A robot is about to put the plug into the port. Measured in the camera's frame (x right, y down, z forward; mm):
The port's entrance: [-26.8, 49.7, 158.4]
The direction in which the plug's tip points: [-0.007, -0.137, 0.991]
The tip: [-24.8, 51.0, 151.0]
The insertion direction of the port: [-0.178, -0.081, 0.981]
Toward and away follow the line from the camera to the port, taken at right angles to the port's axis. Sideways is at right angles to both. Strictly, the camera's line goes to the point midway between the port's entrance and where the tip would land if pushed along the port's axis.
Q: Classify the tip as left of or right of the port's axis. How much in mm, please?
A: right, 0.7 mm
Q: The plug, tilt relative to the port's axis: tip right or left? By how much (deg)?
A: right, 10°
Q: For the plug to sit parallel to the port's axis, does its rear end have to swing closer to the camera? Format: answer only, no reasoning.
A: yes
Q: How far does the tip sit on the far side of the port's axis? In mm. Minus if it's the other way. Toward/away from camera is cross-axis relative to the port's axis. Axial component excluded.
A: 0.6
